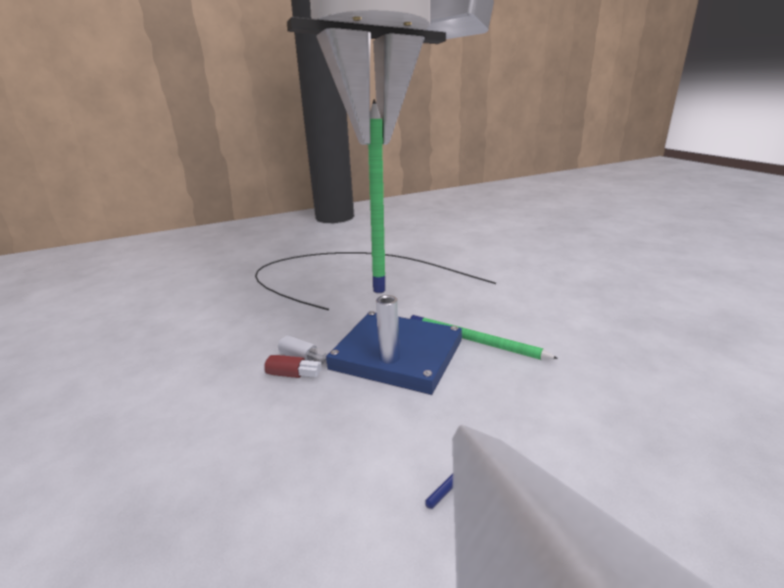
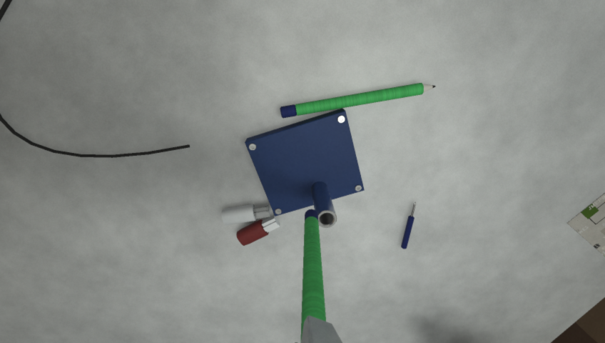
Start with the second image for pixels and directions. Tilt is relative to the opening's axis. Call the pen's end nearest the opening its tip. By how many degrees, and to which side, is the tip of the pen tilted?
3° to the right
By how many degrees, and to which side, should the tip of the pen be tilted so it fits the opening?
3° to the left
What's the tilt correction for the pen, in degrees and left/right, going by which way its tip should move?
3° left
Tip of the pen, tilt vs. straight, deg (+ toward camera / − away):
-8°
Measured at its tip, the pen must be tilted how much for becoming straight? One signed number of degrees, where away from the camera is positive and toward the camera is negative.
-8°
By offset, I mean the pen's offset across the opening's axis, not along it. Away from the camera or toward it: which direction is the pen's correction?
Away from the camera.
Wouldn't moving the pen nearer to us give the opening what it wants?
No
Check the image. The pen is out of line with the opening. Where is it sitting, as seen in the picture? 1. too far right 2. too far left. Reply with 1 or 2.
2
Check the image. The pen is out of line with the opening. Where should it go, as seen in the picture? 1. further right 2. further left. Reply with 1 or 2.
1
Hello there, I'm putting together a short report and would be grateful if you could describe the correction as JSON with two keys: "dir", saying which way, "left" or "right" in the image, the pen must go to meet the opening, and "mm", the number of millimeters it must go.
{"dir": "right", "mm": 10.9}
